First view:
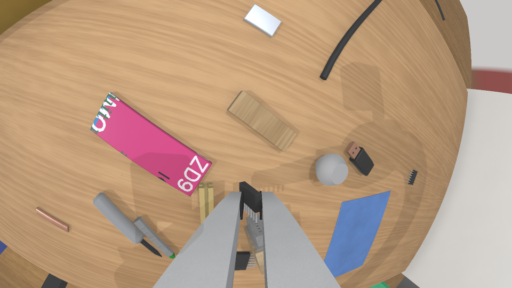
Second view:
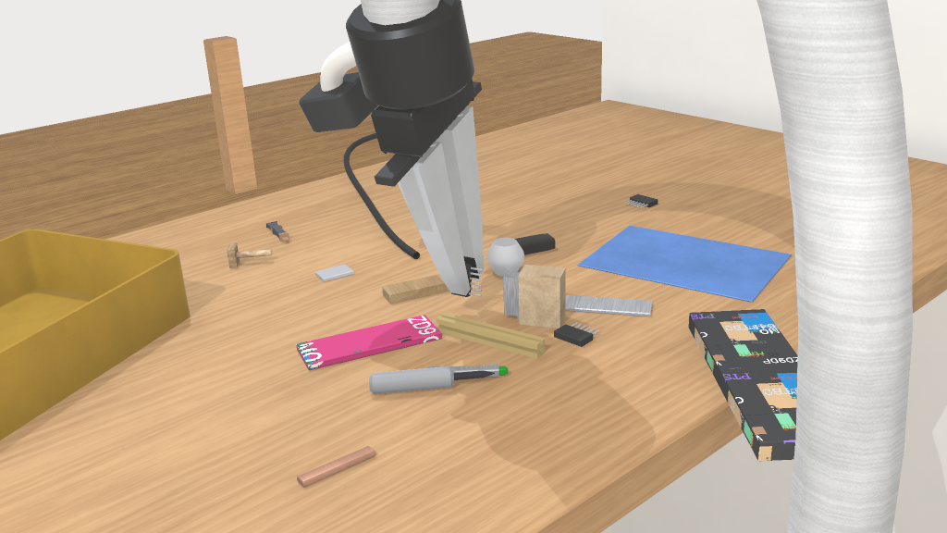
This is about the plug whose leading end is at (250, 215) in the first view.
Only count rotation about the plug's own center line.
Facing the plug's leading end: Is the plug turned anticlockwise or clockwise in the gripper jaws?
clockwise

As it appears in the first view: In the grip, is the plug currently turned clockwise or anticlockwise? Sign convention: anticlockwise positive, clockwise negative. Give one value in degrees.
30

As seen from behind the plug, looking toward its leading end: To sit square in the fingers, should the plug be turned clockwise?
yes

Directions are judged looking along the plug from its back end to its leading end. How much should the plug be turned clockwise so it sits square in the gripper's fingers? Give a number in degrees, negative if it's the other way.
30
